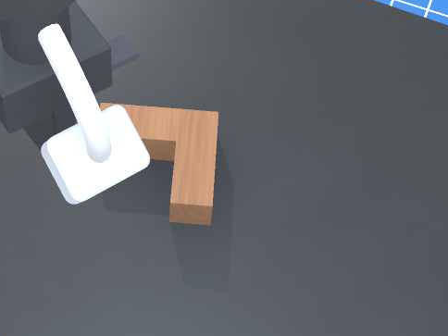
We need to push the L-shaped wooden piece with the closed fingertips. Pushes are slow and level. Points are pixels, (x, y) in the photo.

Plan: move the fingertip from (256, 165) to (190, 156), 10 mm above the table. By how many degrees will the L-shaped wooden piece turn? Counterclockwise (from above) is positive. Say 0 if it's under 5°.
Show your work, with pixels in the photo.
In the photo, it goes mostly left.
The center of mass is at (170, 151).
The push's line passes through the center of mass.
Pushing left, through the center of mass, slides it with almost no turn.
Answer: 0
